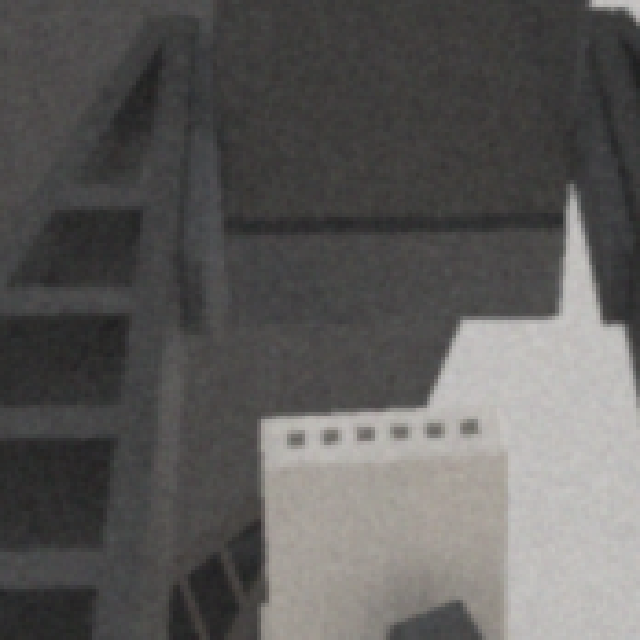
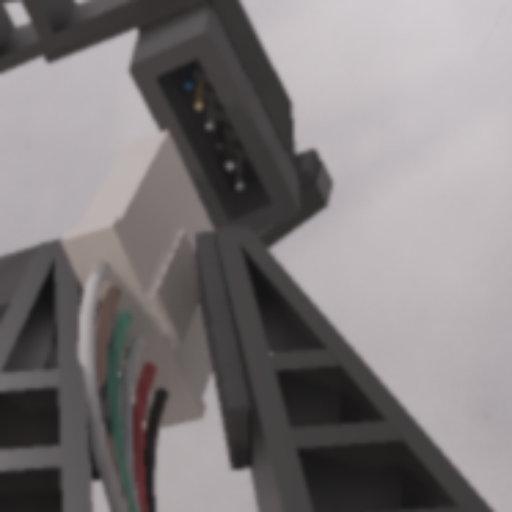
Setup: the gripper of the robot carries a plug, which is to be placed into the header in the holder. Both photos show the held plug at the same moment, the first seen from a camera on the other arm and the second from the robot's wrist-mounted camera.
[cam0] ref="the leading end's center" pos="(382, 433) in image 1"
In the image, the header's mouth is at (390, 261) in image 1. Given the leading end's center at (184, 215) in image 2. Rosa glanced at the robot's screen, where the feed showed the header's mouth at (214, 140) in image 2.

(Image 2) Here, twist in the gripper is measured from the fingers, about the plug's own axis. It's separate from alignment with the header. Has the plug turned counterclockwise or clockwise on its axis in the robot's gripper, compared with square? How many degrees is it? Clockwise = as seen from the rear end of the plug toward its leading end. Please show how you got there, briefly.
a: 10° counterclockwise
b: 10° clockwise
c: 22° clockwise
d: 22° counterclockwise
Across its leading end, its midline runs from (147, 136) to (220, 293)
Square in the fingers, that would run from (179, 132) to (188, 295)
So it's rolled about 22° counterclockwise
Answer: d

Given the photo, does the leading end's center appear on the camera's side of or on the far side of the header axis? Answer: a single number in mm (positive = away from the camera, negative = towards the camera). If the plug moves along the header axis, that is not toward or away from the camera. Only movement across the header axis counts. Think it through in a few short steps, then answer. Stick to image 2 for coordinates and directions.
Image 2: leading end at (184, 215), header at (214, 140)
Image 1: leading end at (382, 433), header at (390, 261)
Let g be the gap along the axis, d the offset away from image 2's camera, and s the offset to the right in image 2
s ≈ -2.8 mm
In image 2 it looks 8.9 mm out along the axis: 0.37 g + 0.93 d + 0.02 s = 8.9
In image 1 it looks 14.0 mm out along the axis: 0.62 g + 0.45 d - 0.64 s = 14.0
Solving: g = 17.9 mm, d = 2.5 mm
Answer: 2.5

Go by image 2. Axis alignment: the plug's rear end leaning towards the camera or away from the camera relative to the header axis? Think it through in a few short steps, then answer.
Leading end at (184, 215)
20 mm back along its center line: (142, 306)
If it were straight, that would be at (174, 297)
The difference has a component of 14.4 px away from the camera
At about 8.85 px/mm, that's 14.4 / 8.85 = 1.6 mm
Its rear end leans asin(1.6 / 20) = 5° that way, so its leading end points towards the camera
Answer: Away
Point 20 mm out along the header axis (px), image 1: (387, 411)
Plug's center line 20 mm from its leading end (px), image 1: (385, 604)
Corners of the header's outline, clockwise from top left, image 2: (154, 77), (198, 57), (273, 203), (229, 222)
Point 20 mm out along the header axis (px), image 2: (209, 206)
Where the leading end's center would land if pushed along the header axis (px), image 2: (190, 155)
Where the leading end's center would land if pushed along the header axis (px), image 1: (385, 298)

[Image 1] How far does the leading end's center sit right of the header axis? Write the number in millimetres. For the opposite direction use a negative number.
-0.4
